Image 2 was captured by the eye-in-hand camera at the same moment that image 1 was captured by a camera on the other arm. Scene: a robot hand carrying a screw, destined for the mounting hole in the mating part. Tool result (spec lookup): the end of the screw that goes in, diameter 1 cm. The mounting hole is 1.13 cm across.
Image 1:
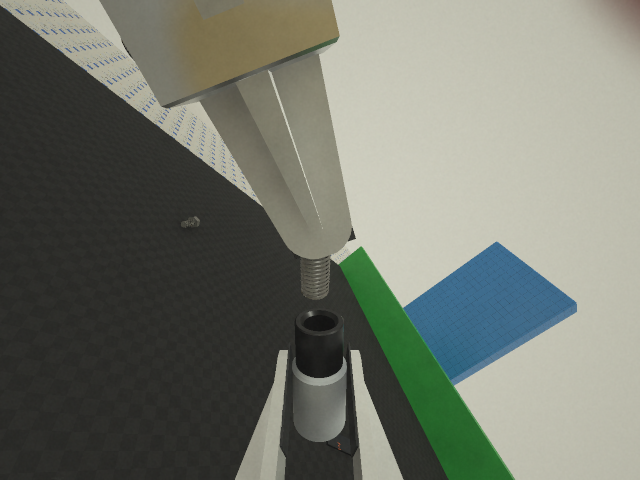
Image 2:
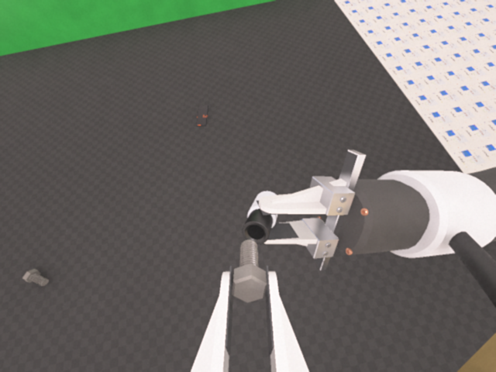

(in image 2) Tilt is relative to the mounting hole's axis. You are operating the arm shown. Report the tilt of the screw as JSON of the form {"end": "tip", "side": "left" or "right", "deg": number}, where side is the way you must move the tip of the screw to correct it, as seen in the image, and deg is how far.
{"end": "tip", "side": "right", "deg": 15.0}

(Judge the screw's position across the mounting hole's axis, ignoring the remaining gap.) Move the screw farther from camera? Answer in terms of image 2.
No
